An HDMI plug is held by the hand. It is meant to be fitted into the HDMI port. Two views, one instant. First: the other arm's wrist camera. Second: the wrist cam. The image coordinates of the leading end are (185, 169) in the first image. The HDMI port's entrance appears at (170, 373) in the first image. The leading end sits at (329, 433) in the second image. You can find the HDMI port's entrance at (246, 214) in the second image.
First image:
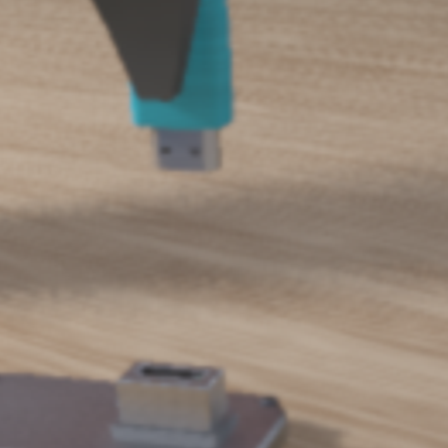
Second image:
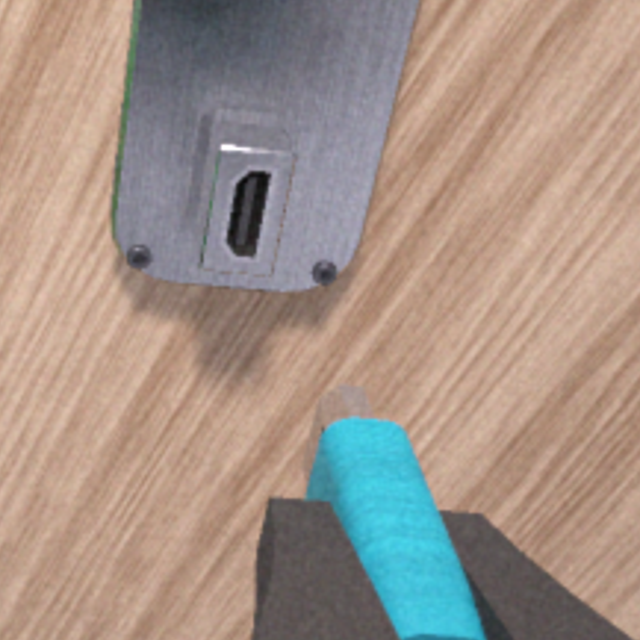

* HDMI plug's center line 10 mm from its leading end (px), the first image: (182, 119)
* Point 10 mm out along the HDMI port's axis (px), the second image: (256, 247)
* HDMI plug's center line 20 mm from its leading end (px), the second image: (373, 578)
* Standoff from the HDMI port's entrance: 0.043 m
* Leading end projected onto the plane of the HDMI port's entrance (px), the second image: (271, 245)
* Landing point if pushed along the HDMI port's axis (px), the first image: (199, 367)
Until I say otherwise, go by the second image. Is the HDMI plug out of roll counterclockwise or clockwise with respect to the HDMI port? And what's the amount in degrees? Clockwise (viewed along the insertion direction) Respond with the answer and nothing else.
0°
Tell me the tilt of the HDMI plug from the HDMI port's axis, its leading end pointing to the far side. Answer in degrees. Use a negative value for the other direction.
-1
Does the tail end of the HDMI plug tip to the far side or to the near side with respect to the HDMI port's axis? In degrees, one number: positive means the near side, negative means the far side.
-1
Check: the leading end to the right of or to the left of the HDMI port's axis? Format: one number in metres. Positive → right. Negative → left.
0.002
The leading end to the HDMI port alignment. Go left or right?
Left
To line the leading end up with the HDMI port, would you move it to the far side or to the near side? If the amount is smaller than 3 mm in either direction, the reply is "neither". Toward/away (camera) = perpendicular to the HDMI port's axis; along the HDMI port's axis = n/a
Near side
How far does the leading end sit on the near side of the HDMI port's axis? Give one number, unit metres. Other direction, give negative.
-0.006
